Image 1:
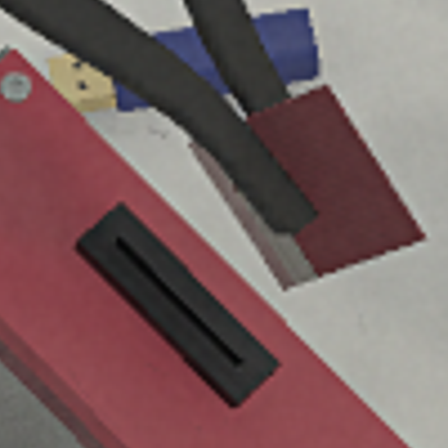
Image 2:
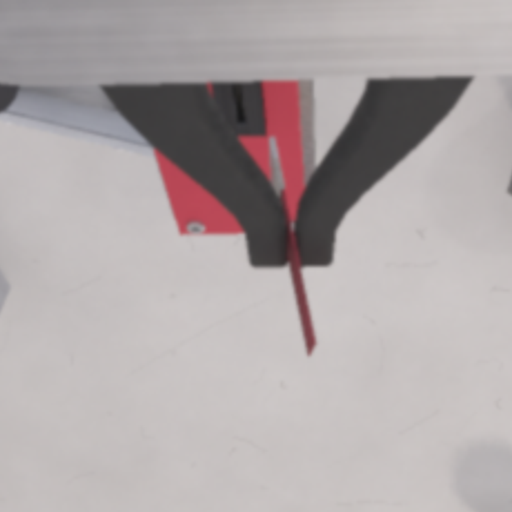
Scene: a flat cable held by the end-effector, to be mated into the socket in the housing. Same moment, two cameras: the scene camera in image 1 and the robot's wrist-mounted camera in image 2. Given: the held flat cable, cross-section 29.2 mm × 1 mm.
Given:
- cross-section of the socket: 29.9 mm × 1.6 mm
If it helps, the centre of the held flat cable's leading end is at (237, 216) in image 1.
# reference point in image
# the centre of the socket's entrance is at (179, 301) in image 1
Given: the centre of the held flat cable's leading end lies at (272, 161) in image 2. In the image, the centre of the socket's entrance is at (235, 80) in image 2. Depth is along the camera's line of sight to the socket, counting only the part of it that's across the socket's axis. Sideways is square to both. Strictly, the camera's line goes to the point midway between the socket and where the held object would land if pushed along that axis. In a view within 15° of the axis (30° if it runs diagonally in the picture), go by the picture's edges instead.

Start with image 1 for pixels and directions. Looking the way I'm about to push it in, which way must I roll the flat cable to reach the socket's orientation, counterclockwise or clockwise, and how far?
Counterclockwise, 2°.
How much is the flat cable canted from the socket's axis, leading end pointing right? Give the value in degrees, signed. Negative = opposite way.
-22
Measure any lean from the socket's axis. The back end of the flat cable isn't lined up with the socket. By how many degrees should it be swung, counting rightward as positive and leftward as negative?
-22°
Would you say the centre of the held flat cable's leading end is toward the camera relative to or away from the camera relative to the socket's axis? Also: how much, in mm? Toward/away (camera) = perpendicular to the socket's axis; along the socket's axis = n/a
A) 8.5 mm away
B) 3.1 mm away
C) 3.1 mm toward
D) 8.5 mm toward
A
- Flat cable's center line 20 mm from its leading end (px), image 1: (307, 189)
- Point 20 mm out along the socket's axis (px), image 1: (204, 259)
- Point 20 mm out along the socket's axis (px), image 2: (231, 154)
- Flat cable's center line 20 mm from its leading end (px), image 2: (292, 257)
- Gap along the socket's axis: 22.9 mm
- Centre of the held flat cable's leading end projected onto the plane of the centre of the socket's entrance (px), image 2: (273, 75)
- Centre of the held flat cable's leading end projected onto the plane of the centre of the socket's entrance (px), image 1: (208, 265)
